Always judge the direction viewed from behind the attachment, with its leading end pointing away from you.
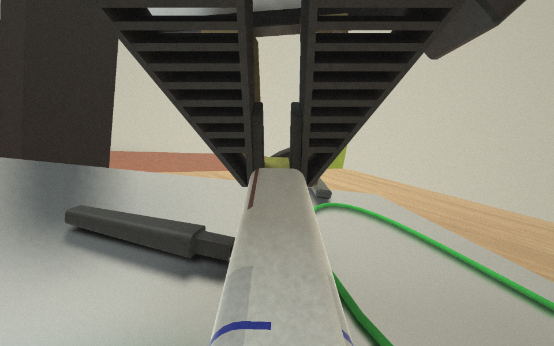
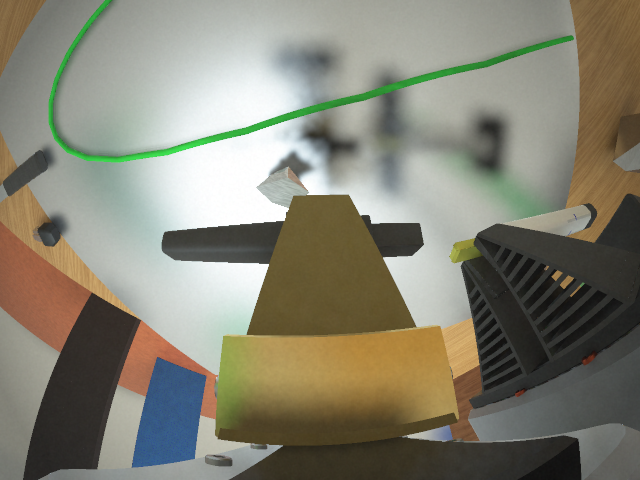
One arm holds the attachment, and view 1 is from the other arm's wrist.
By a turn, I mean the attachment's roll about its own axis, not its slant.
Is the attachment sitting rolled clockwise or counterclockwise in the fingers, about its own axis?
clockwise

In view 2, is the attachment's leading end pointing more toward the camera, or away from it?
away
